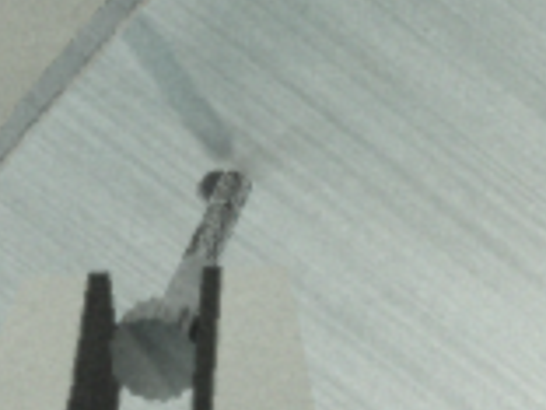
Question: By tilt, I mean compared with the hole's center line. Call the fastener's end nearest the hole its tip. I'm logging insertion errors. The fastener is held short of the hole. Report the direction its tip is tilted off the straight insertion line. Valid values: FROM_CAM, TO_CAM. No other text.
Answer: TO_CAM
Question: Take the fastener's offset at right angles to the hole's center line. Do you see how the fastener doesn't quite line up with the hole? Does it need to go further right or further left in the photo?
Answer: It needs to go further left.
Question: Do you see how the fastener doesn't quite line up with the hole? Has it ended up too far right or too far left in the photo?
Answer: It's ended up too far right.
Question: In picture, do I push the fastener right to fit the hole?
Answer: No
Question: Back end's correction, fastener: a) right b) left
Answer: a
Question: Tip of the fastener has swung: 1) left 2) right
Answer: 2
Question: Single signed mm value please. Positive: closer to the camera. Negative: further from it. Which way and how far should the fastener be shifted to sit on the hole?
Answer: -1.6
